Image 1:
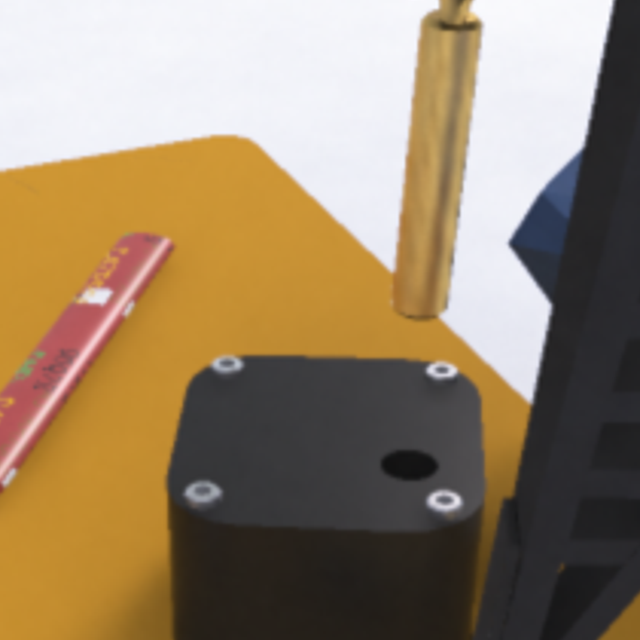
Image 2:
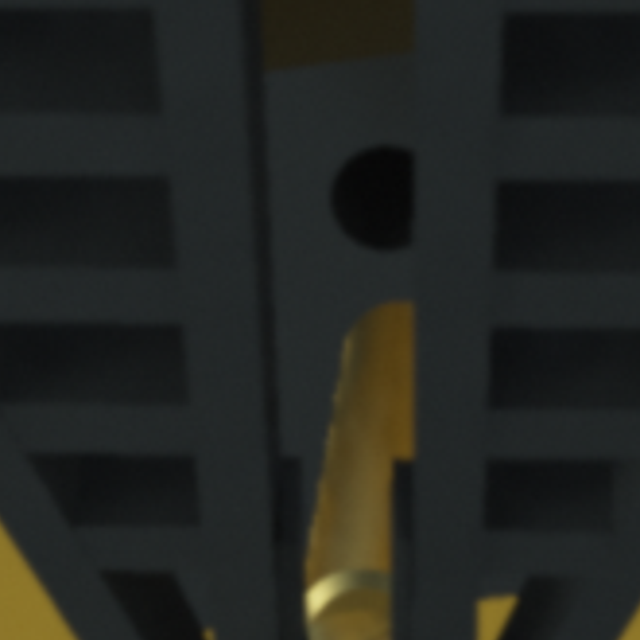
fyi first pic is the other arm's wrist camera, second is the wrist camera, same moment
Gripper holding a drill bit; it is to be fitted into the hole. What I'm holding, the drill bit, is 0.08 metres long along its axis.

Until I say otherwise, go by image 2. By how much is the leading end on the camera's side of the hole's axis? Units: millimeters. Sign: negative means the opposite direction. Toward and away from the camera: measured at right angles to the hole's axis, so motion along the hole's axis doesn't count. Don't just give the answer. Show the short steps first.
Image 2: leading end at (403, 351), hole at (386, 198)
Image 1: leading end at (418, 309), hole at (409, 465)
Let g be the gap along the axis, d the offset away from image 2's camera, and s the offset to the right in image 2
s ≈ 1.5 mm
In image 2 it looks 9.2 mm out along the axis: 0.39 g + 0.92 d - 0.01 s = 9.2
In image 1 it looks 19.3 mm out along the axis: 0.85 g + 0.08 d - 0.53 s = 19.3
Solving: g = 23.6 mm, d = 0.0 mm
=> 0.0

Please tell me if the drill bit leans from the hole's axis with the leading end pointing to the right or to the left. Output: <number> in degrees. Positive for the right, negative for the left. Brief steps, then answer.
Leading end at (403, 351)
30 mm back along its center line: (372, 582)
If it were straight, that would be at (394, 604)
The difference has a component of 23.1 px to the left
At about 19.07 px/mm, that's 23.1 / 19.07 = 1.2 mm
Its rear end leans asin(1.2 / 30) = 2° that way, so its leading end points to the right
=> 2

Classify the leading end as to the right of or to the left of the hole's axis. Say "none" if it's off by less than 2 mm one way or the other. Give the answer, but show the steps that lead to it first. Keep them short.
Leading end at (403, 351), hole at (386, 198)
Gap along the axis ≈ 23.7 mm
Pushed straight in, it lands at (408, 197)
Its miss has a component of 21.5 px to the right
Scale that way ≈ 14.64 px/mm
Offset = 21.5 / 14.64 = 1.5 mm
=> none

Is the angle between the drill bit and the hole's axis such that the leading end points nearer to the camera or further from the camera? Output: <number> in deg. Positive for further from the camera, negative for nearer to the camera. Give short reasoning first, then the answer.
Leading end at (403, 351)
30 mm back along its center line: (372, 582)
If it were straight, that would be at (394, 604)
The difference has a component of 20.4 px nearer to the camera
At about 16.5 px/mm, that's 20.4 / 16.5 = 1.2 mm
Its rear end leans asin(1.2 / 30) = 2° that way, so its leading end points further from the camera
=> 2

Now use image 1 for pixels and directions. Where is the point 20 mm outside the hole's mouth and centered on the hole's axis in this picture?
(418, 331)

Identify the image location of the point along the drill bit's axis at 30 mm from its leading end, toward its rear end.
(446, 68)

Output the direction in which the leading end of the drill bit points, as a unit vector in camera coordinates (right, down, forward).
[-0.02, 0.81, 0.58]

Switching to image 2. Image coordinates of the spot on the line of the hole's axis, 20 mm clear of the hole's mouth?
(380, 326)

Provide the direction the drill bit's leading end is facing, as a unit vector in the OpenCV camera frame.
[0.08, -0.49, 0.87]

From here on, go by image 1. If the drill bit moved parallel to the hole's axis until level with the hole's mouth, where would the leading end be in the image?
(408, 470)

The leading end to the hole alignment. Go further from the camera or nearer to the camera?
Further

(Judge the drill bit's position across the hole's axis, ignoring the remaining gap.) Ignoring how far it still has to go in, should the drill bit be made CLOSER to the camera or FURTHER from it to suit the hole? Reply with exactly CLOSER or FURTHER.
FURTHER
